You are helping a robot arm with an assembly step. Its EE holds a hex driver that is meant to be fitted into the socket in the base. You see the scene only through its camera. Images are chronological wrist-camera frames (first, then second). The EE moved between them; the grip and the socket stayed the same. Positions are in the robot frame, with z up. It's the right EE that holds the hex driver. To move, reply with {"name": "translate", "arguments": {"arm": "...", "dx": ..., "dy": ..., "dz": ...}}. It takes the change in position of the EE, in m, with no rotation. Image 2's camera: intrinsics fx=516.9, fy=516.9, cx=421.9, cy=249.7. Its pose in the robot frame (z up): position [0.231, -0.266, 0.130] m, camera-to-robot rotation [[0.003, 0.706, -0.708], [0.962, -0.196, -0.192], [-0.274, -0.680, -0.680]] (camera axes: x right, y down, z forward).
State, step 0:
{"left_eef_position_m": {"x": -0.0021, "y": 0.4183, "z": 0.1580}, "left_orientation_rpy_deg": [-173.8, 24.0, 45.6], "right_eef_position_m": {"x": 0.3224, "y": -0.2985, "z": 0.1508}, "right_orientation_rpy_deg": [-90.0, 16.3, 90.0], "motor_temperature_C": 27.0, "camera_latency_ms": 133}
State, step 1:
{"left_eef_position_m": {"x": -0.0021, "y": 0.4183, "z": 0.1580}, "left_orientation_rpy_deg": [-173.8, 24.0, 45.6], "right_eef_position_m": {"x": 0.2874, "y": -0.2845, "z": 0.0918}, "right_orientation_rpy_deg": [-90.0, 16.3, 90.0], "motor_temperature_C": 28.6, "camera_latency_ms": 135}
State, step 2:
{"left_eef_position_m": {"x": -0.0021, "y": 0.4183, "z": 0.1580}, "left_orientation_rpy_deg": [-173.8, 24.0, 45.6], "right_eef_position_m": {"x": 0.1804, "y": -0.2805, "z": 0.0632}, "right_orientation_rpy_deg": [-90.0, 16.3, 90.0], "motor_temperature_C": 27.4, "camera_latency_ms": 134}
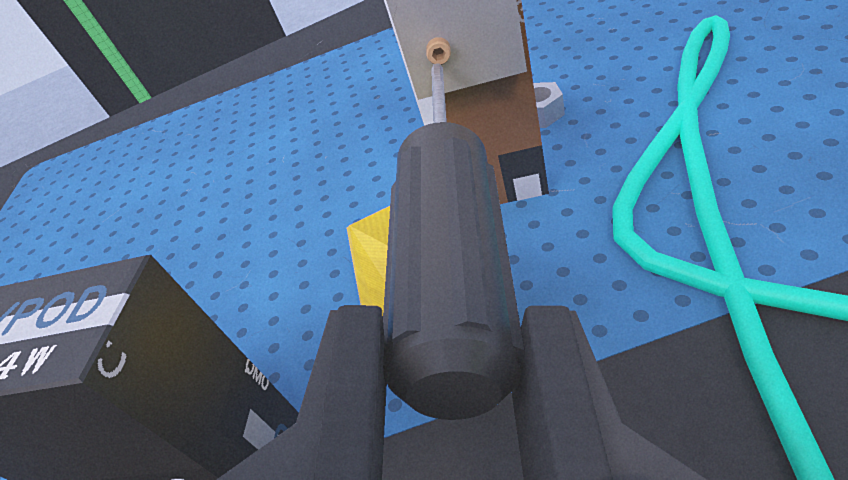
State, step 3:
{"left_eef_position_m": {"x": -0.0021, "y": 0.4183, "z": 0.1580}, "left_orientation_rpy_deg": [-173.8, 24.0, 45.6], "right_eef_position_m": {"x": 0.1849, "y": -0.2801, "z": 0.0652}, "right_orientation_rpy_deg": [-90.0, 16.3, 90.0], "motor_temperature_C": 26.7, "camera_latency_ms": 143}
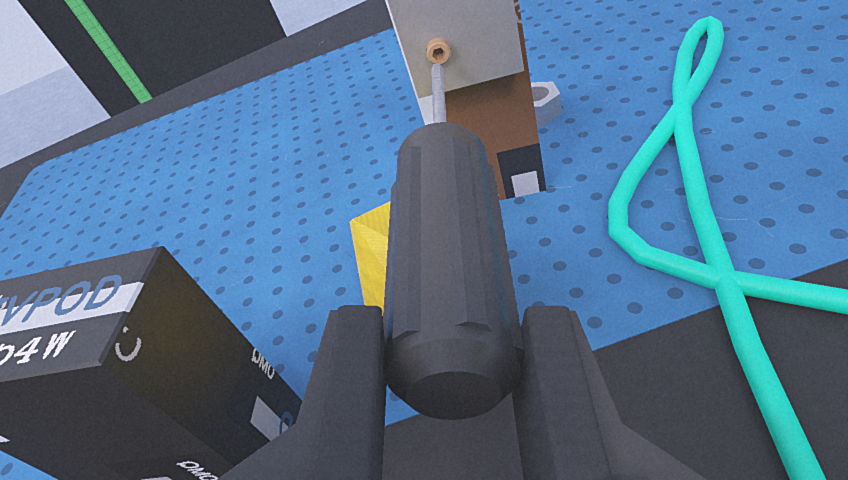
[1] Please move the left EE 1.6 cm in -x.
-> {"name": "translate", "arguments": {"arm": "left", "dx": -0.0160, "dy": 0.0000, "dz": 0.0000}}
